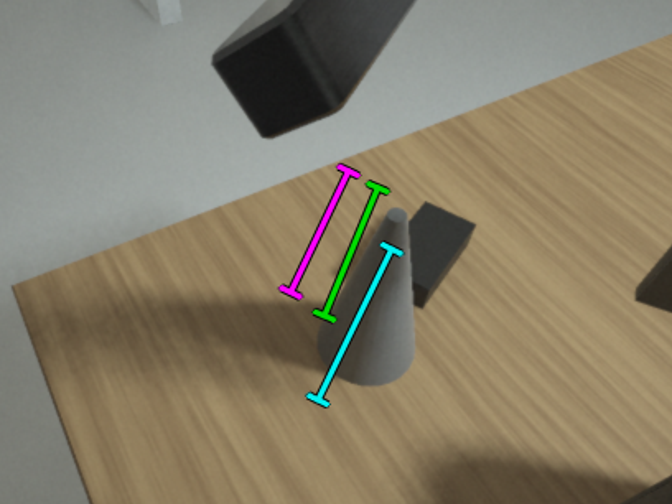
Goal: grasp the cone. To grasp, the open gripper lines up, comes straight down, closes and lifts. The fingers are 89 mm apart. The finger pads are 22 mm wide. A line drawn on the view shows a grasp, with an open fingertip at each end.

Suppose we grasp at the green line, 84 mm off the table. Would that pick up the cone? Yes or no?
No
